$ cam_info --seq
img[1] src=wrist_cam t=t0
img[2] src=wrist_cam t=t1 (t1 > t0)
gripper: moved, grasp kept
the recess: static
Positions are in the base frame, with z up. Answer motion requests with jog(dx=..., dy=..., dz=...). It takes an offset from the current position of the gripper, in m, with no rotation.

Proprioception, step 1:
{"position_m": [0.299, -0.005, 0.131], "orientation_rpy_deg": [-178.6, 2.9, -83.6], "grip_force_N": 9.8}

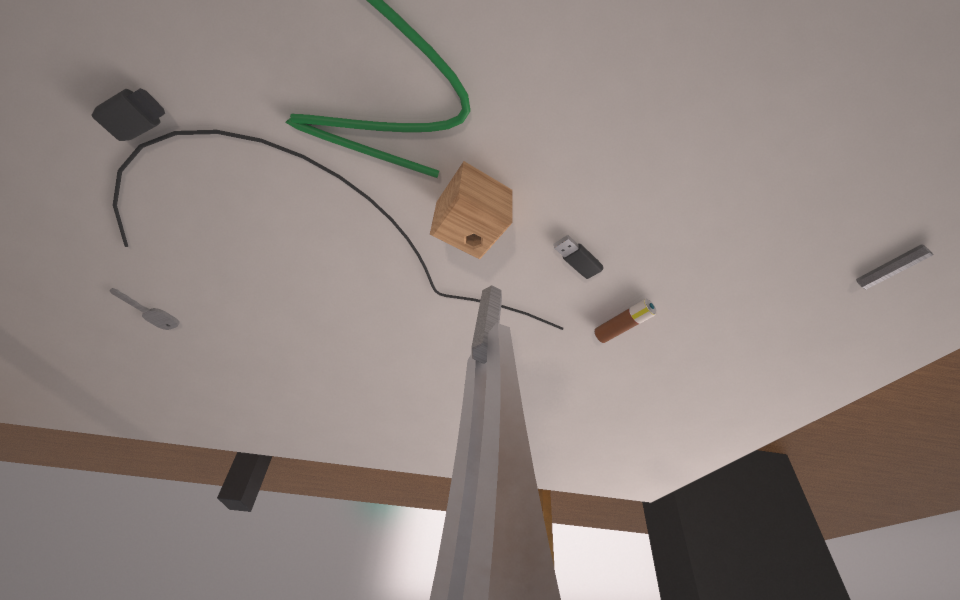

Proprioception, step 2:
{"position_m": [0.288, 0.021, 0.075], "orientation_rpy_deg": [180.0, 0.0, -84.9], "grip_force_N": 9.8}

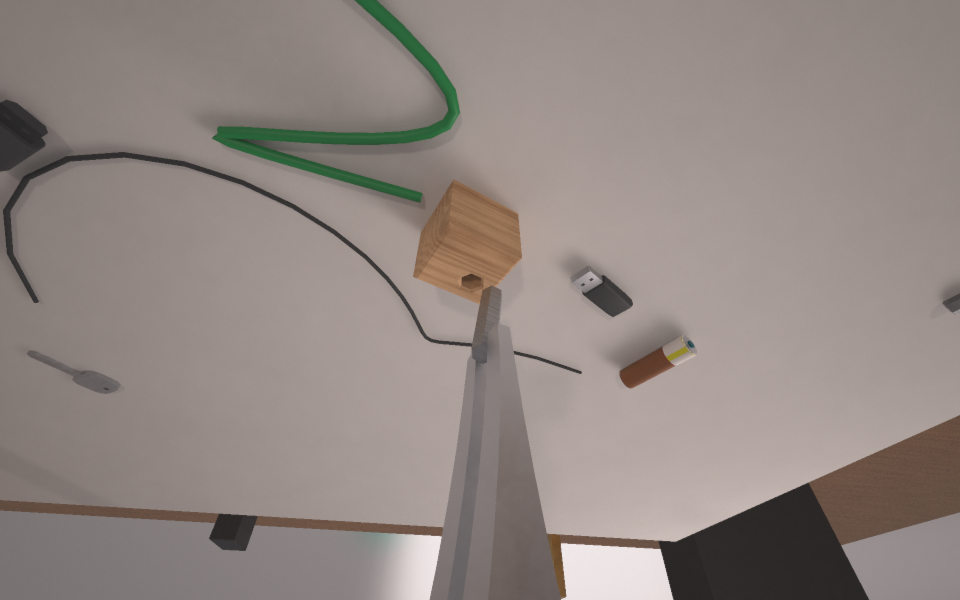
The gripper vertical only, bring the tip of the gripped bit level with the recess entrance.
jog(dx=0.000, dy=0.000, dz=-0.011)

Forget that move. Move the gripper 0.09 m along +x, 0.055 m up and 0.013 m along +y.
jog(dx=0.090, dy=0.013, dz=0.055)

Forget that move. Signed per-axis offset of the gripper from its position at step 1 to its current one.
[-0.011, 0.026, -0.056]
